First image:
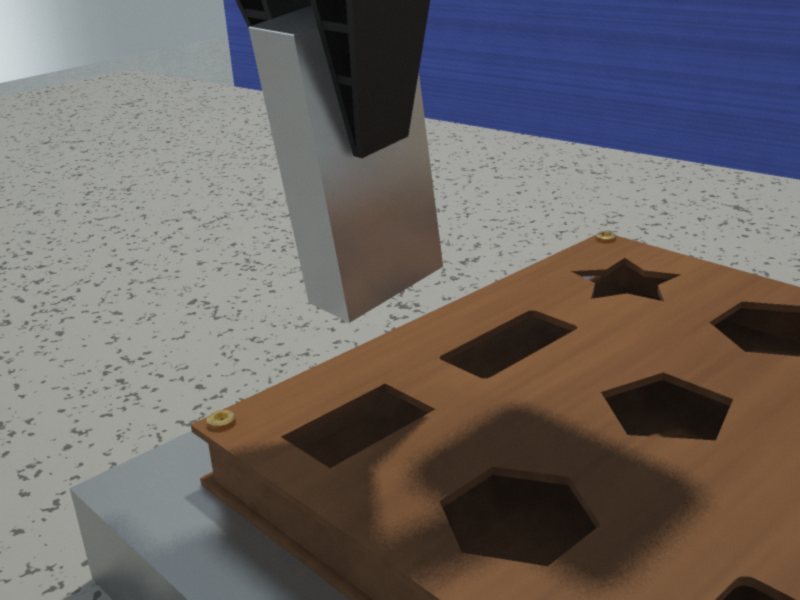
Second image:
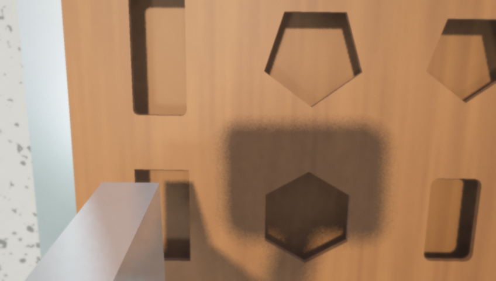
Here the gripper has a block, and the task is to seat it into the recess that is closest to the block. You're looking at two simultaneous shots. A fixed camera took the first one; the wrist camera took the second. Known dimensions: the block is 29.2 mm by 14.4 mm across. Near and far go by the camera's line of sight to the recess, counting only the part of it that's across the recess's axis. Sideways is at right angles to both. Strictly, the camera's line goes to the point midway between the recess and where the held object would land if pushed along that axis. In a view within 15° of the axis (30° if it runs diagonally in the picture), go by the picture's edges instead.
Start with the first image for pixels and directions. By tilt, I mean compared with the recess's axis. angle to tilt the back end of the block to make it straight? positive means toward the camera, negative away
-5°
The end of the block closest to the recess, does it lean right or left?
It leans right.
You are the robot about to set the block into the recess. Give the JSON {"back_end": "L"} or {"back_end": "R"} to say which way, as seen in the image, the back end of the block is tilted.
{"back_end": "L"}
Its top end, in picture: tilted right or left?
left
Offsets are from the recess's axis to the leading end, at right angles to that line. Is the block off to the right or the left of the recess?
It's off to the right.
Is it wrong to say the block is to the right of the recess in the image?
No
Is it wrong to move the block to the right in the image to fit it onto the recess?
Yes
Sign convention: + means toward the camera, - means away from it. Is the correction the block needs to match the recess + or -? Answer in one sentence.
The correction is +.
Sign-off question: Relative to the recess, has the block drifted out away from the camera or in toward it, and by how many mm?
Out away from the camera, 5.4 mm
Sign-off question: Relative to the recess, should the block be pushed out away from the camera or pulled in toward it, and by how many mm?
In toward the camera, 5.4 mm
